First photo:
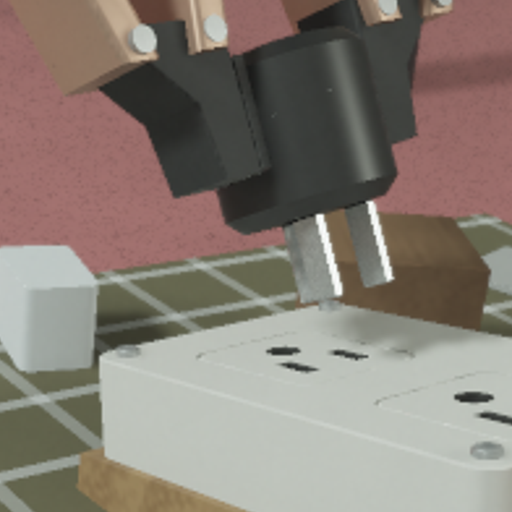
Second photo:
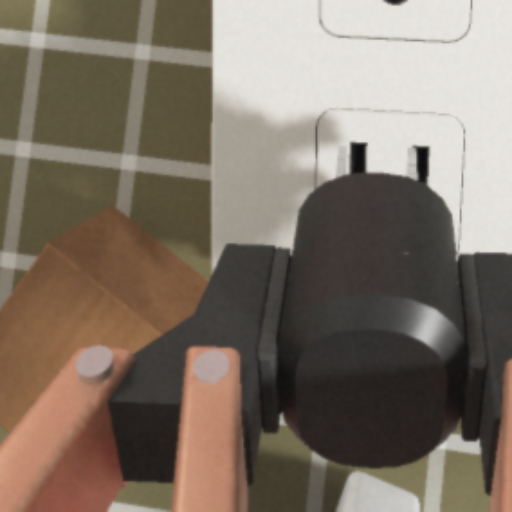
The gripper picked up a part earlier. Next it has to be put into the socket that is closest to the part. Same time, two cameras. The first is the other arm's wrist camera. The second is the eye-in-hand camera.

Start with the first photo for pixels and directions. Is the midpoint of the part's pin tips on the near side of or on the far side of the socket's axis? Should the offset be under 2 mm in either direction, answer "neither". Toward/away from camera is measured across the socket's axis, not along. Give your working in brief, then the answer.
The first photo: leading end at (335, 296), socket at (304, 356)
The second photo: leading end at (376, 180), socket at (388, 187)
Let g be the gap along the axis, d the offset away from the first photo's camera, and s the offset to the right in the first photo
s ≈ 5.8 mm
In the first photo it looks 10.8 mm out along the axis: 0.97 g + 0.25 d = 10.8
In the second photo it looks -2.4 mm across the axis (right is positive): -0.62 d - 0.78 s = -2.4
Solving: g = 12.0 mm, d = -3.4 mm
Answer: Near side
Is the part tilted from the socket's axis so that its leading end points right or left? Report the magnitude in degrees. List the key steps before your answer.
Leading end at (335, 296)
30 mm back along its center line: (293, 135)
If it were straight, that would be at (334, 128)
The difference has a component of 40.9 px left
At about 5.63 px/mm, that's 40.9 / 5.63 = 7.3 mm
Its back end leans asin(7.3 / 30) = 14° that way, so its leading end points right
Answer: Right, 14°
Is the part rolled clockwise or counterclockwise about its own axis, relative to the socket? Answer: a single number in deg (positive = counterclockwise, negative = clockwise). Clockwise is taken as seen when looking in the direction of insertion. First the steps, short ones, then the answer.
Across its leading end, its midline runs from (307, 304) to (362, 287)
Matched to the socket, that would run from (307, 304) to (362, 287)
So it's rolled about 0°
Answer: 0
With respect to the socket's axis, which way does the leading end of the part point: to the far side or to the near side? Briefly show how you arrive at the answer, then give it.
If it were straight, the part would be seen about 78° from end-on
It's seen about 88° from end-on
Its back end leans 88 - 78 = 10° to the far side, so its leading end points to the near side
Answer: Near side
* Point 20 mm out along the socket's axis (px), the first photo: (303, 250)
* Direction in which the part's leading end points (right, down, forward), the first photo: [0.27, 0.96, 0.11]
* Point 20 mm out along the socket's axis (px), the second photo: (382, 233)
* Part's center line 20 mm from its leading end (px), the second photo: (374, 262)
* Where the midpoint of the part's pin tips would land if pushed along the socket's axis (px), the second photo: (380, 156)
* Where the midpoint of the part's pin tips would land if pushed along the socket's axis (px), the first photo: (335, 360)
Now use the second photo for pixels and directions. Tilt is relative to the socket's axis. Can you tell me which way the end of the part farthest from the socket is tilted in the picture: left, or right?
Right
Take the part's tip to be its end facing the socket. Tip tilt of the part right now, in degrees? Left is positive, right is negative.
+5°
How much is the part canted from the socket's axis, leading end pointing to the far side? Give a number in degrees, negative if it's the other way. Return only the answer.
-17
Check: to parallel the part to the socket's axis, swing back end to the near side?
Yes
